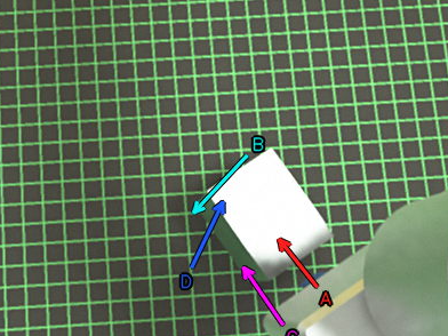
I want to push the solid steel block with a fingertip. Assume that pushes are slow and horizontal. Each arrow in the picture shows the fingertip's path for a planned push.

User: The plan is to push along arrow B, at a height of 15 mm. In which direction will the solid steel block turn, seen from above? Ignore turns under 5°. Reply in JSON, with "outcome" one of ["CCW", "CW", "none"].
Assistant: {"outcome": "CCW"}
